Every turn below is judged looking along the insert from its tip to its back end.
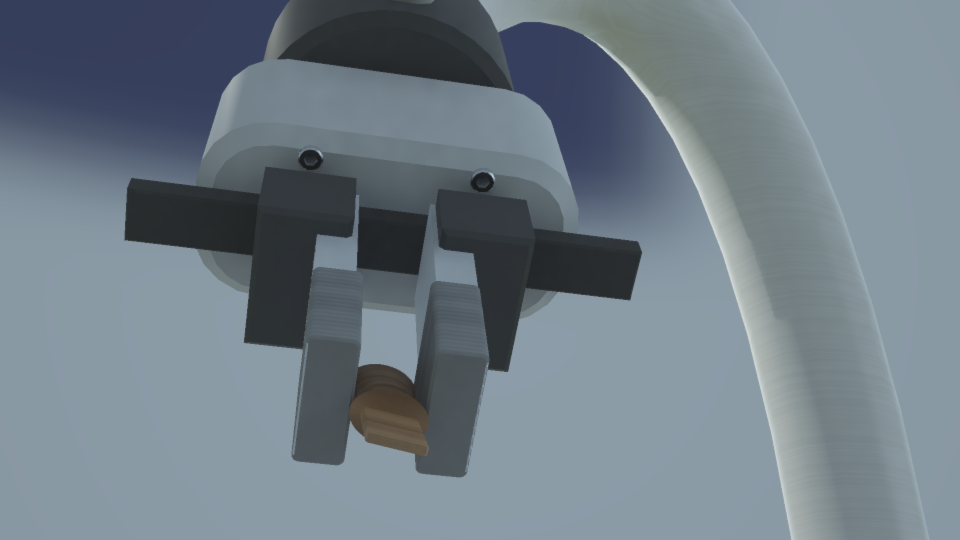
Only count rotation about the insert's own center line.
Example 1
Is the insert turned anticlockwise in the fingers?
no
